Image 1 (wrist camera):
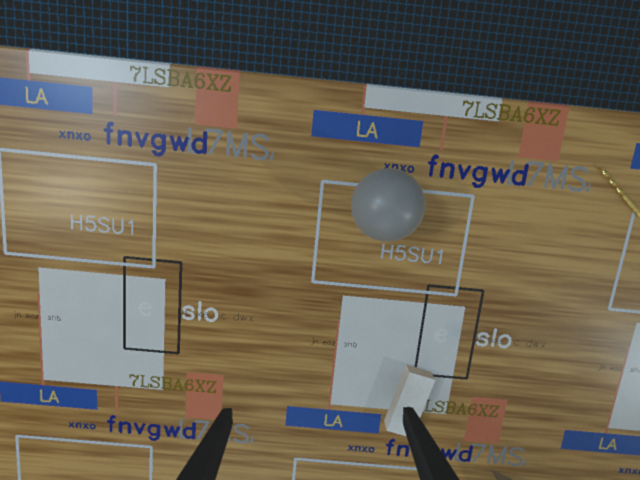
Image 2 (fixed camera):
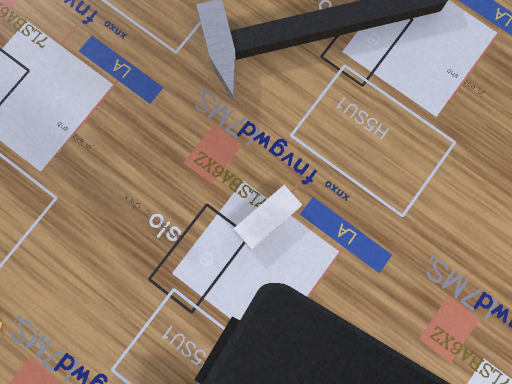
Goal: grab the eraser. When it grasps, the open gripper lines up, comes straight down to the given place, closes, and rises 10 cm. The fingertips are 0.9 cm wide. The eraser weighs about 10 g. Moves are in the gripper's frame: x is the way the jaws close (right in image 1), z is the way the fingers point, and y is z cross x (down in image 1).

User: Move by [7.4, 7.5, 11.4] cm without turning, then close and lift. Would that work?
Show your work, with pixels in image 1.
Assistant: Open fingertips: [365, 403] and [458, 402]
Their height above the table: 0.8 cm
Way in: clear.
The fingers overlap it by 0.4 cm from their tips.
Width at the pads: 2.4 cm
Once gripped, the pads press on it about 15° from head-on.
Weight: about 10 g
Center of mass: [408, 401], 0.1 cm horizontally from the middle of where it's gripped
The pads can hold that.
Answer: Yes
